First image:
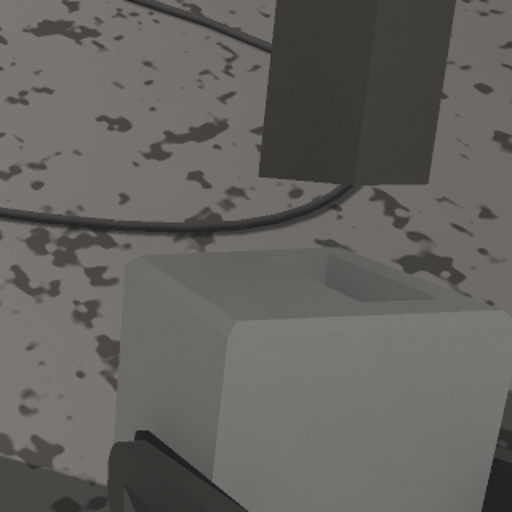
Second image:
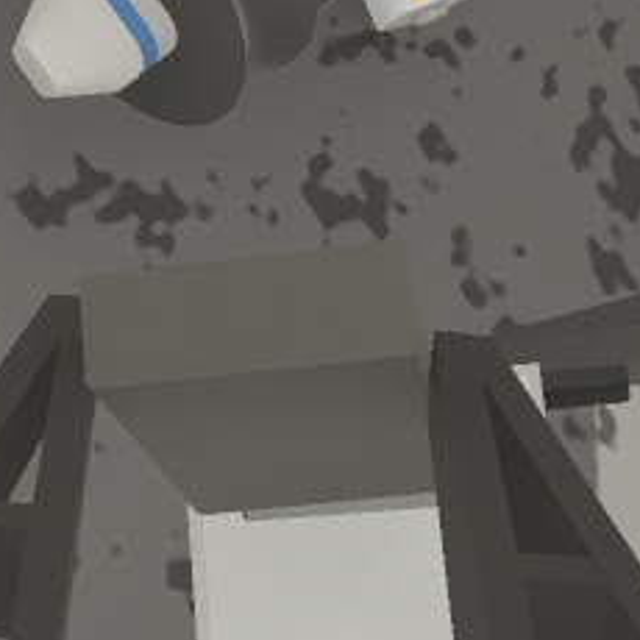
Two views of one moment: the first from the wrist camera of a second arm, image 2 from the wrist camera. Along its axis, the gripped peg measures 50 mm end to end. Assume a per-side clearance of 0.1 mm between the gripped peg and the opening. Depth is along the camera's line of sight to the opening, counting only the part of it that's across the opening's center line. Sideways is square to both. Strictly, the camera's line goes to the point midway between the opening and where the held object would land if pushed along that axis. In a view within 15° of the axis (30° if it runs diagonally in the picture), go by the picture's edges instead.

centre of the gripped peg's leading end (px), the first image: (334, 180)
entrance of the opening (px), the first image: (343, 275)
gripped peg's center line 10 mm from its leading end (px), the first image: (346, 81)
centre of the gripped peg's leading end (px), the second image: (318, 458)
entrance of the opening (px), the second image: (361, 467)
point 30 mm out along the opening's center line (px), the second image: (367, 405)
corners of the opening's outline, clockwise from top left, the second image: (235, 432), (480, 413), (490, 503), (242, 521)
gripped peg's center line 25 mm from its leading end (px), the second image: (287, 396)
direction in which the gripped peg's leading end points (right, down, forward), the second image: [0.16, 0.38, 0.91]
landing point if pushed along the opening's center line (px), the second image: (319, 475)
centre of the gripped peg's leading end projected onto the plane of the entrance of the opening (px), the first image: (322, 268)
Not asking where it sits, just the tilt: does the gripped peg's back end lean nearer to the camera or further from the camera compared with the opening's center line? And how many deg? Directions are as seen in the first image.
5° further
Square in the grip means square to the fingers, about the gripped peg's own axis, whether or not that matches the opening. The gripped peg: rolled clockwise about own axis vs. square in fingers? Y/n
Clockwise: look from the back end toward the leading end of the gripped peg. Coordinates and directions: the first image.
no
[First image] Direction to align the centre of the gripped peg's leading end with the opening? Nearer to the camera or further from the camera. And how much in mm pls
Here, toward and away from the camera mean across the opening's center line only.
3.0 mm nearer
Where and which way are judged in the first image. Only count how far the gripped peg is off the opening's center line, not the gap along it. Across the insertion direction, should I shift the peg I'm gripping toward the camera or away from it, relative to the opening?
I should shift it toward the camera.
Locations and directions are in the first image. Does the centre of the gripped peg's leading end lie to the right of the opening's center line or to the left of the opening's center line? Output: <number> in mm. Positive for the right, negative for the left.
-2.1
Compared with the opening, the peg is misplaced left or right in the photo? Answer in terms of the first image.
Left
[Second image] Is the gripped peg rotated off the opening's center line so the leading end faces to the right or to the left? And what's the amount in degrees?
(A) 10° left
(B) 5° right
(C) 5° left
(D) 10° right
B
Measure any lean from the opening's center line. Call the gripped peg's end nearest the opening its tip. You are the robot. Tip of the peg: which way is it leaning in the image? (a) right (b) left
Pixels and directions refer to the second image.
a
